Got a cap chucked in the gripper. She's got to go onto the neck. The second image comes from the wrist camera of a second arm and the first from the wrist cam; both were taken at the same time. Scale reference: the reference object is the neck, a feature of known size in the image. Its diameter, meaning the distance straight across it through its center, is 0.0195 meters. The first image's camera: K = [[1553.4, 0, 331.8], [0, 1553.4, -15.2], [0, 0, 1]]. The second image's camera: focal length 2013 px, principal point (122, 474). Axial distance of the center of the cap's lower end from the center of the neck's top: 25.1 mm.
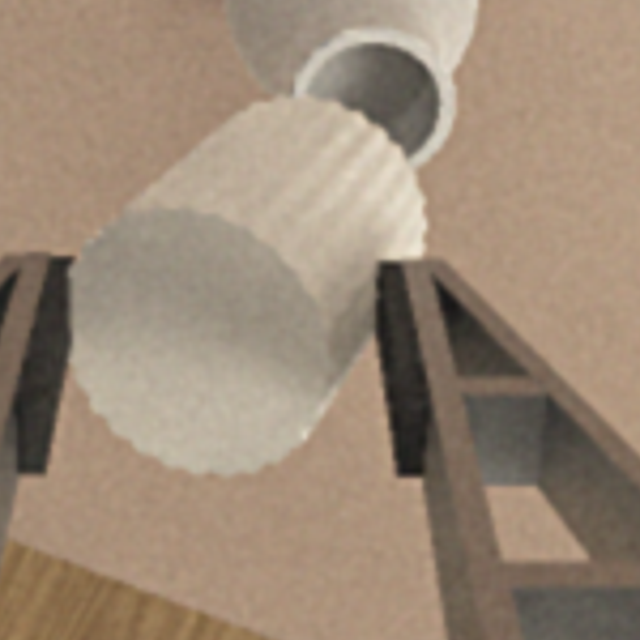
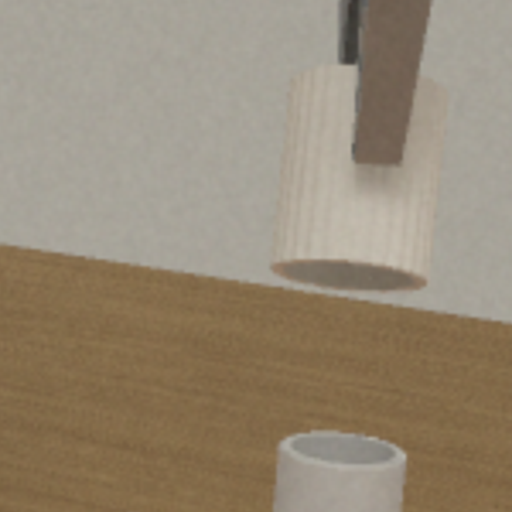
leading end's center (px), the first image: (309, 210)
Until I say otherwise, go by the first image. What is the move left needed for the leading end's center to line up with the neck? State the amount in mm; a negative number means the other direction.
-8.2
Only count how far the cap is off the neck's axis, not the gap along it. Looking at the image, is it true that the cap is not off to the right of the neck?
Yes
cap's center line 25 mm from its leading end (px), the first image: (212, 320)
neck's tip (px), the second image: (342, 448)
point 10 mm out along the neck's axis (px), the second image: (349, 385)
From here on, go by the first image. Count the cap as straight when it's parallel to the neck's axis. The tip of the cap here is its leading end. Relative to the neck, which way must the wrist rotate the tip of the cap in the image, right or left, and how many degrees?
Left, 21 degrees
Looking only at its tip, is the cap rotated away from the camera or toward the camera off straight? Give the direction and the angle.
Away from the camera, 7°
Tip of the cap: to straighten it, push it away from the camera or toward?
Toward
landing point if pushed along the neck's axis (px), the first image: (301, 112)
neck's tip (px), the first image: (372, 106)
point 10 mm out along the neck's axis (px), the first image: (379, 142)
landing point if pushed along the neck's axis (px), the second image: (333, 434)
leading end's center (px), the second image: (348, 276)
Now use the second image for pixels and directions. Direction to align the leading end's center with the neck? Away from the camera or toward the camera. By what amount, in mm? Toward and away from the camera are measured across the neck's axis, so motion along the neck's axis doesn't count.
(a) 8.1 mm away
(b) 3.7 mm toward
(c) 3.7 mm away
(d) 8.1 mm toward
d
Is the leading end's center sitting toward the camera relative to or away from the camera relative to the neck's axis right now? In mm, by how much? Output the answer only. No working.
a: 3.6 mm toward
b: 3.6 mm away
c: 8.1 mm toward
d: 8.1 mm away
d
